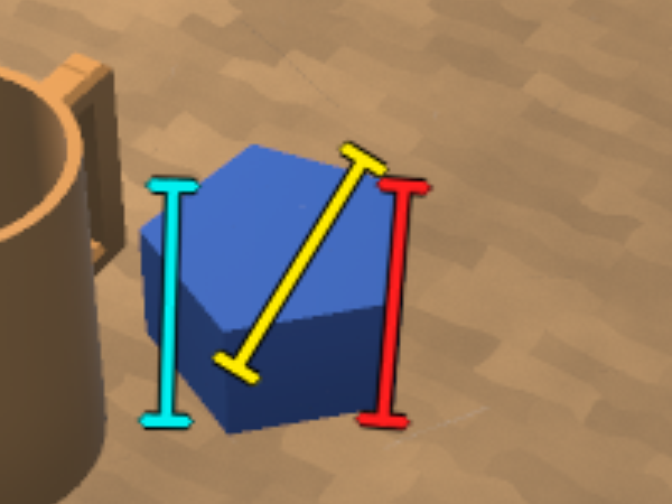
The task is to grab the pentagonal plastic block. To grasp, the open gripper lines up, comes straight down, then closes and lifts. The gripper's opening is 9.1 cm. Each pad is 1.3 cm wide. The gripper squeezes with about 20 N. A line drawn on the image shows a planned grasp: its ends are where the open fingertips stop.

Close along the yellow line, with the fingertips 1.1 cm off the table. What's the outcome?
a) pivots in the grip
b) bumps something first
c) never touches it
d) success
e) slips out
b
